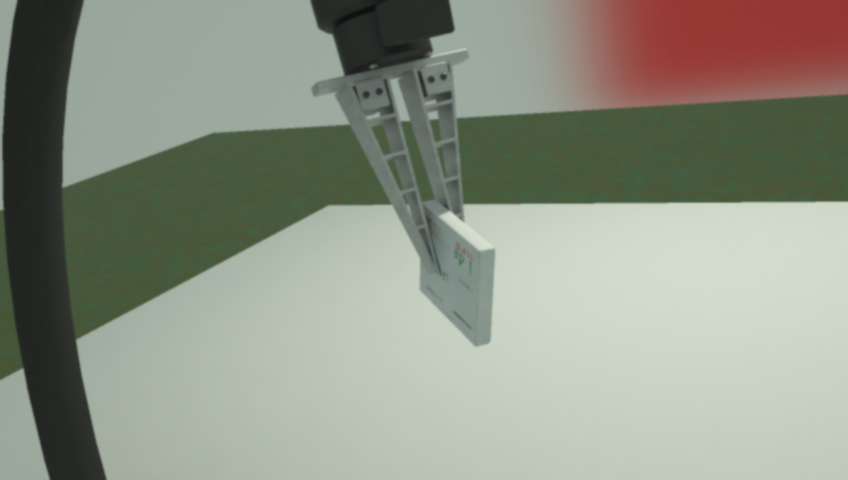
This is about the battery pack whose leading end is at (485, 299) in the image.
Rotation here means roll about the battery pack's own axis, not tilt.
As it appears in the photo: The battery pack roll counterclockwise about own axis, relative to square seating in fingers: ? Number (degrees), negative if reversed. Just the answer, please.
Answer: -6

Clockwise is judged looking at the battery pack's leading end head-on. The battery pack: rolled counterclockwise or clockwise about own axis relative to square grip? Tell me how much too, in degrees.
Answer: 6° clockwise

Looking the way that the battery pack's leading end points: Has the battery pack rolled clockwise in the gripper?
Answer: No

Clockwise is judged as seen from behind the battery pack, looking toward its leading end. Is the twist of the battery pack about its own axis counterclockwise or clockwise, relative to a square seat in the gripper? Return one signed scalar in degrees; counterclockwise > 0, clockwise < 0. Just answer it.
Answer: 6
